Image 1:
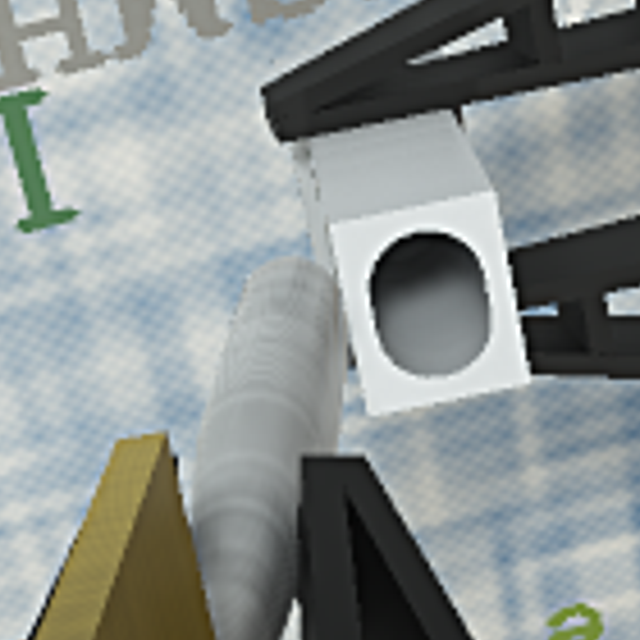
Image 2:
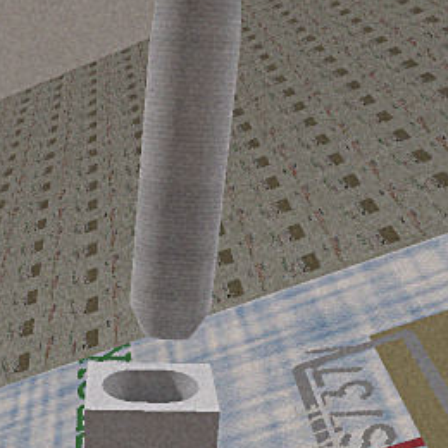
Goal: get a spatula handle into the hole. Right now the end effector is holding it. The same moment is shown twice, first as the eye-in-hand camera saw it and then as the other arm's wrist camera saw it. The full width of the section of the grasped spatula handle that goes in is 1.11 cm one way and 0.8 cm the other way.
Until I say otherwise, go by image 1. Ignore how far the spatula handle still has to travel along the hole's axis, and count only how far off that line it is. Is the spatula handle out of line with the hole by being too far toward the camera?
Yes
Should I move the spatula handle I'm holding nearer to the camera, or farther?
I should move it farther.
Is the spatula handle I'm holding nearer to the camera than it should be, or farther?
It's nearer than it should be.
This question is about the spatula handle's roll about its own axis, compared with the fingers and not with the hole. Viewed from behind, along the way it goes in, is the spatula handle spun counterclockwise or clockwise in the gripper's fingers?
counterclockwise
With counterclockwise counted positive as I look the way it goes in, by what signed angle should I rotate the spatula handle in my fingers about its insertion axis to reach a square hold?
-13°
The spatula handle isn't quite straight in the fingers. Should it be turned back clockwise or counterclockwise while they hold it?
It should be turned back clockwise, 13 degrees.
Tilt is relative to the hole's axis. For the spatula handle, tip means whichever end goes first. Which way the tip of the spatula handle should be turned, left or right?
It should be turned to the left.
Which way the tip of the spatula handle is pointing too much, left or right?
It points too much to the right.
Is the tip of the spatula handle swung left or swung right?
It's swung right.
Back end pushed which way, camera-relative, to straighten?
Away from the camera.
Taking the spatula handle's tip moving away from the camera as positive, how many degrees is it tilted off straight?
3°
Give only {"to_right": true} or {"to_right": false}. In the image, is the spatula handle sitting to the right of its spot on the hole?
{"to_right": false}
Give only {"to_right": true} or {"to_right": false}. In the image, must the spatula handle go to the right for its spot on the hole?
{"to_right": true}
